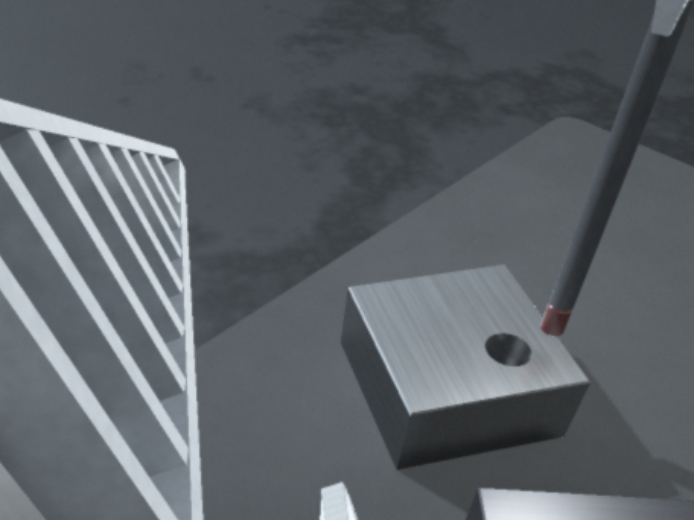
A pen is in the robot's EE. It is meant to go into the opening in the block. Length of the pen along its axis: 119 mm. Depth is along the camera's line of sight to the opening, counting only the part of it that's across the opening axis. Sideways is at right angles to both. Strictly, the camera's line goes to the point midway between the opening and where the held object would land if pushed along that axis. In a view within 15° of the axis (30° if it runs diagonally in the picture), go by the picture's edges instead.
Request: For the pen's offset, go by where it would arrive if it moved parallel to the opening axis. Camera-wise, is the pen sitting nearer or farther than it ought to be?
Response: farther
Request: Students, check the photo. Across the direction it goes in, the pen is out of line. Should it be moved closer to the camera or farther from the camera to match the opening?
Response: Closer
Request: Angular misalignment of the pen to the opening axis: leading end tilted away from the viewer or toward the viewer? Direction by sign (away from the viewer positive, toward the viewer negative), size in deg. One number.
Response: -1.0
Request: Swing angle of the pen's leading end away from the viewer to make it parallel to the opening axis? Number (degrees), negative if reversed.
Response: 1.0
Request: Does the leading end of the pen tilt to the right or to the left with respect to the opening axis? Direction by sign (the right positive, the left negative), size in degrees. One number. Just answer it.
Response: 0.8
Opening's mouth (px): (508, 349)
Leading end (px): (551, 330)
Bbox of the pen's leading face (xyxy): [542, 324, 560, 336]
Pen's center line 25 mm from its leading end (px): (573, 271)
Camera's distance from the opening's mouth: 26.6 cm
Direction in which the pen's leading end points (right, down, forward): [-0.03, 0.74, 0.68]
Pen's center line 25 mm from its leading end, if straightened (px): (574, 273)
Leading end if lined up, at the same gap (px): (513, 336)
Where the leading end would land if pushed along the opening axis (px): (545, 343)
